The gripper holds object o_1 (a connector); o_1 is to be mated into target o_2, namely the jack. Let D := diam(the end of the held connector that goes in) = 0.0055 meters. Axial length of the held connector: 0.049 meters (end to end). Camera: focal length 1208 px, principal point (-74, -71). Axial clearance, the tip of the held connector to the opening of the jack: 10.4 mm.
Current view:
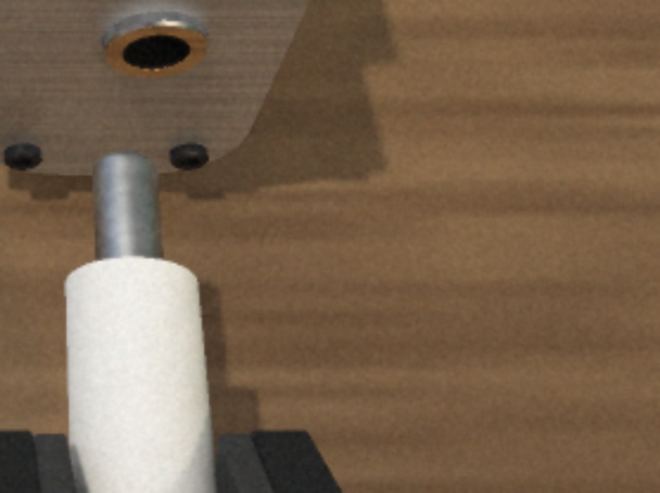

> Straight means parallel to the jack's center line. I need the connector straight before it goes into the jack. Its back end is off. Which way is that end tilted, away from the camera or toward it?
Toward the camera.
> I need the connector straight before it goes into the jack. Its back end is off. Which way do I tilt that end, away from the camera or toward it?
Away from the camera.
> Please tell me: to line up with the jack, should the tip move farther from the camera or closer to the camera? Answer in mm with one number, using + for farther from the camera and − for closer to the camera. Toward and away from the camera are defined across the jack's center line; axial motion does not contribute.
-0.1
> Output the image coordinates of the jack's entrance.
(156, 52)
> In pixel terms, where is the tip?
(123, 161)
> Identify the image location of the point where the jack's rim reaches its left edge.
(121, 55)
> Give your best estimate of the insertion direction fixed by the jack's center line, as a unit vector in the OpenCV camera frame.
[0.00, -0.80, 0.60]
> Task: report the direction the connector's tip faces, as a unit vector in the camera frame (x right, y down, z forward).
[0.05, -0.78, 0.62]
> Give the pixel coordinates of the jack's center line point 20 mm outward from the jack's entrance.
(184, 265)
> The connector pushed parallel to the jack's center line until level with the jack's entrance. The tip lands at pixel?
(112, 57)
